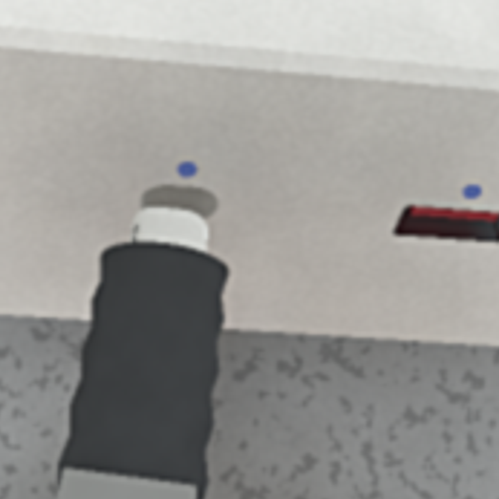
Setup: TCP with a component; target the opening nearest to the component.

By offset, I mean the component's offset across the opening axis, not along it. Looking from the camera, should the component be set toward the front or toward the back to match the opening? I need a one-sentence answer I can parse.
It should be set toward the back.
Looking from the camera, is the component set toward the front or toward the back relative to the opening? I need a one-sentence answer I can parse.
It is set toward the front.
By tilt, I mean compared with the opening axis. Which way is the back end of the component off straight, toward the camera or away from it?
Toward the camera, by 2°.
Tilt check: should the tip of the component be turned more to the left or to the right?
left
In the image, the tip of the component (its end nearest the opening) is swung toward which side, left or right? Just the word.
right
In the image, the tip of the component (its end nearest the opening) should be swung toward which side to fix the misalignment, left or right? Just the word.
left
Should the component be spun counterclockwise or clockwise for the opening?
Clockwise
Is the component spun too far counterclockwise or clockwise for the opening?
Counterclockwise
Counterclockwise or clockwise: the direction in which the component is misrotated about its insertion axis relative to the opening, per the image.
counterclockwise
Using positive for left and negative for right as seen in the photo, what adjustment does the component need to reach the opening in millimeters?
-0.9 mm
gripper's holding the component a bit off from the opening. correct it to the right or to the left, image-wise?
to the right
